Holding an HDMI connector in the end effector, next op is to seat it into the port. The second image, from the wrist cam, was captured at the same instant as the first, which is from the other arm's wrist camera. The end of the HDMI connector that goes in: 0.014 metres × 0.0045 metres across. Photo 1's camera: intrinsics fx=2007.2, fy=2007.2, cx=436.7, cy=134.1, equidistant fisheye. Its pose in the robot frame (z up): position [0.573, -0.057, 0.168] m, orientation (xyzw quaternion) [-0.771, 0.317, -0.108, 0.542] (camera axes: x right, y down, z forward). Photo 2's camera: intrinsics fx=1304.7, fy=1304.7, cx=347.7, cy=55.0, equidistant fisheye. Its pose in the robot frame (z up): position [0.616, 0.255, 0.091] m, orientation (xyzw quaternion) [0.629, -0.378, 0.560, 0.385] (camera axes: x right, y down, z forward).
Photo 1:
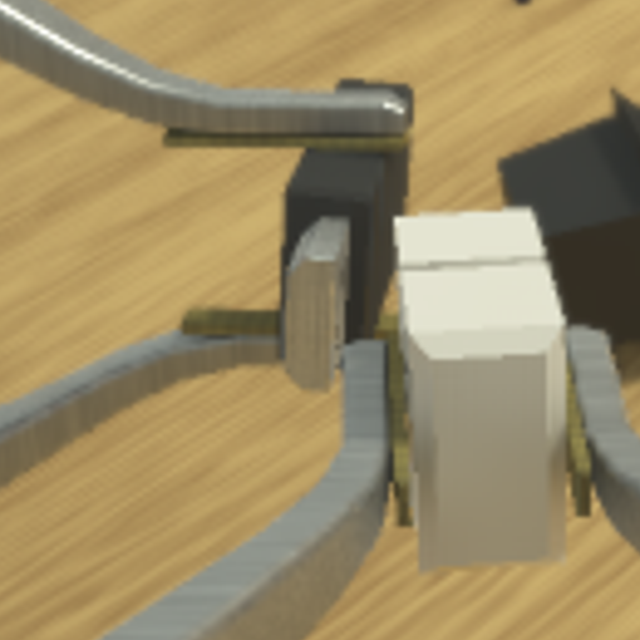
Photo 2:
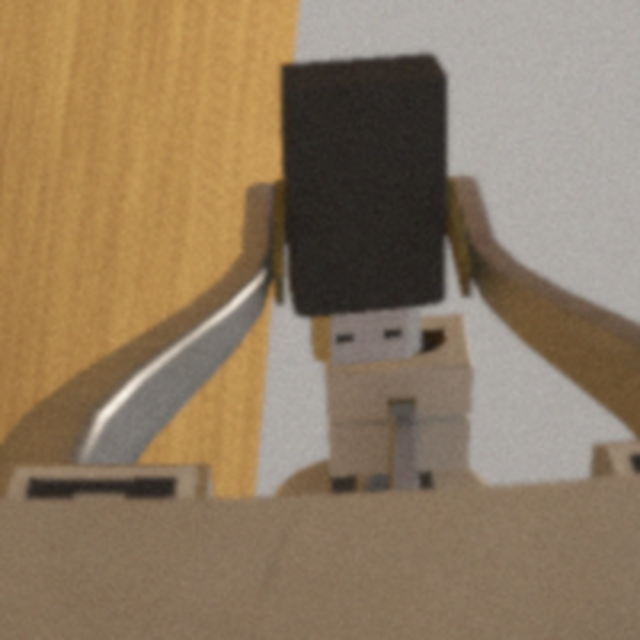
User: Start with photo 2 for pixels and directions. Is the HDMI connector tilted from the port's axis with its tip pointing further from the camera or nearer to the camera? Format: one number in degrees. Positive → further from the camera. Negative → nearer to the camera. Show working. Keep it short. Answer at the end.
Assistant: If it were straight, the HDMI connector would be seen about 45° from end-on
It's seen about 56° from end-on
Its rear end leans 56 - 45 = 11° further from the camera, so its tip points nearer to the camera
Final answer: -11
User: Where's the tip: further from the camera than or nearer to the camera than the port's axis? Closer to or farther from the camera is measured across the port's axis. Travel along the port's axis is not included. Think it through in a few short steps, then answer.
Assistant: Photo 2: tip at [366, 354], port at [396, 342]
Photo 1: tip at [307, 325], port at [466, 324]
Let g be the gap along the axis, d the offset away from photo 2's camera, and s the offset to the right in photo 2
s ≈ -4.1 mm
In photo 2 it looks -1.5 mm out along the axis: 0.72 g + 0.7 d + 0.01 s = -1.5
In photo 1 it looks -14.4 mm across the axis (right is positive): 1.0 d + 0.07 s = -14.4
Solving: g = 11.7 mm, d = -14.1 mm
Final answer: Nearer
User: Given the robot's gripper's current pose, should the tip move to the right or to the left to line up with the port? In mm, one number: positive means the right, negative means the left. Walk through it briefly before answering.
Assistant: Tip at [366, 354], port at [396, 342]
Gap along the axis ≈ 11.7 mm
Pushed straight in, it lands at [368, 414]
Its miss has a component of 29.0 px to the left
Scale that way ≈ 7.14 px/mm
Offset = 29.0 / 7.14 = 4.1 mm
Final answer: 4.1
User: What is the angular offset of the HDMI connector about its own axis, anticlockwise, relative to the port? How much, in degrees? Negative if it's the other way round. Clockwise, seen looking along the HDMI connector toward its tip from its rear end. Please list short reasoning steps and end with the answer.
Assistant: Across its tip, its midline runs from [313, 359] to [419, 348]
Matched to the port, that would run from [313, 356] to [420, 351]
So it's rolled about 6° anticlockwise
Final answer: 6
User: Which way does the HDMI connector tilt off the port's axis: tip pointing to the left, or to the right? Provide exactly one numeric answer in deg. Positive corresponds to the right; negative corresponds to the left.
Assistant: 0
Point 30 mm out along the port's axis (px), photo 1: [442, 192]
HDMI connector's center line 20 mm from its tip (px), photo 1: [342, 235]
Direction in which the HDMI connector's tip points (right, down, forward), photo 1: [-0.12, 0.37, -0.92]
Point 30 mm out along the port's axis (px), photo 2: [395, 177]
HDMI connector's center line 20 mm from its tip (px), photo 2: [364, 219]
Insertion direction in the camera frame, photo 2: [0.03, 0.85, 0.52]
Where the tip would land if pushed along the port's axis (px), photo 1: [308, 384]
